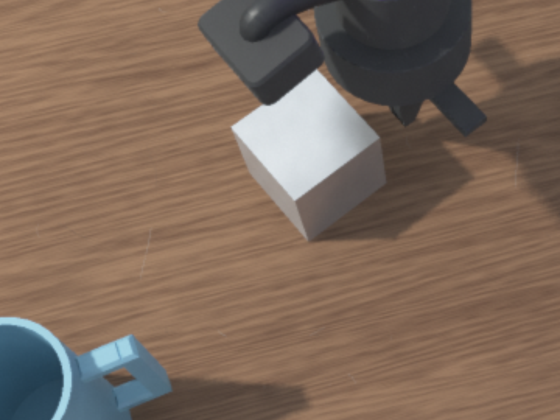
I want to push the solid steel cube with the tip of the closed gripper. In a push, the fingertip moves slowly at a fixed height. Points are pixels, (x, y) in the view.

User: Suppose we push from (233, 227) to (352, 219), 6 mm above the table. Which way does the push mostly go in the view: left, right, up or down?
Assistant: right

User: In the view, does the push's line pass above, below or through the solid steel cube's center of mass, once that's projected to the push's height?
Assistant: Below it

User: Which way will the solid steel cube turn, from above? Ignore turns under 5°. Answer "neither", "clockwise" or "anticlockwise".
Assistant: anticlockwise
